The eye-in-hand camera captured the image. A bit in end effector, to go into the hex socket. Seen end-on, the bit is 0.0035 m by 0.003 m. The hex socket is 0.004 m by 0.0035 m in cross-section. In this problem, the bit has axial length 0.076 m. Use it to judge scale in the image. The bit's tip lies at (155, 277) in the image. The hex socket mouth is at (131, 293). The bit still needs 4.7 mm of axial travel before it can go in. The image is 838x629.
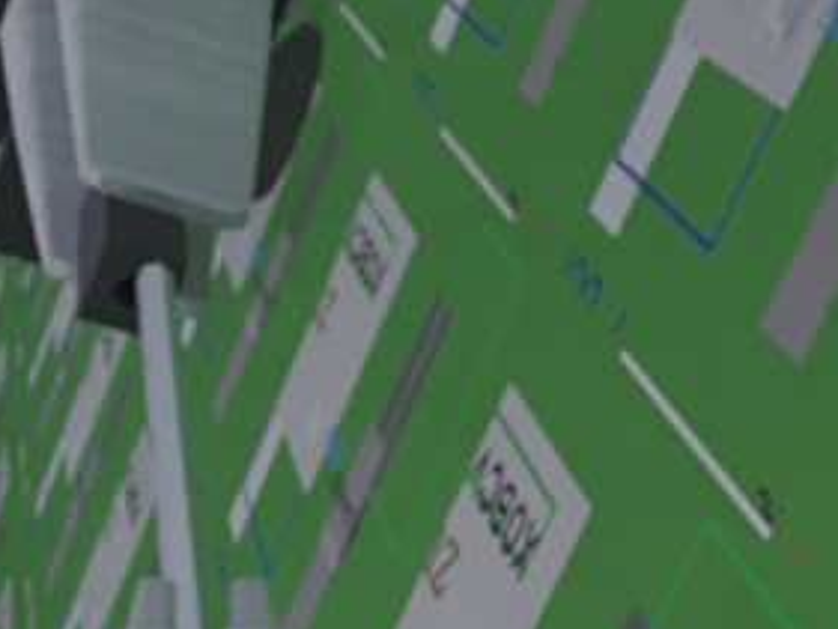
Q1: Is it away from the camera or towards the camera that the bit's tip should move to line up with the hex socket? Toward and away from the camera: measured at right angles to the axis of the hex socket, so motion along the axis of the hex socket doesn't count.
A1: Away

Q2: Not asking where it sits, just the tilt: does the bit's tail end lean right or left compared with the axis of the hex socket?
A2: Right

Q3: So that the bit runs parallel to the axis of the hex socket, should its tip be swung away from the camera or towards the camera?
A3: Away

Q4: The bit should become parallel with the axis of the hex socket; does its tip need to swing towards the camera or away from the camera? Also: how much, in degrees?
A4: 2° away

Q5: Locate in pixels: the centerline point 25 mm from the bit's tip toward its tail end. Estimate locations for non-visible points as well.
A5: (169, 422)

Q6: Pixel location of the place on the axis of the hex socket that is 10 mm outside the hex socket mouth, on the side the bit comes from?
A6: (132, 343)

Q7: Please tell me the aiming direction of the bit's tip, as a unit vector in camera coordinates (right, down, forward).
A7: [-0.04, -0.53, 0.85]

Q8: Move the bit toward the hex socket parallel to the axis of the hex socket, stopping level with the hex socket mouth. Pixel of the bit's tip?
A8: (154, 254)

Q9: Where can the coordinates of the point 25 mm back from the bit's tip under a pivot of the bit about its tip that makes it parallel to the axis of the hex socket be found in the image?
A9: (160, 415)
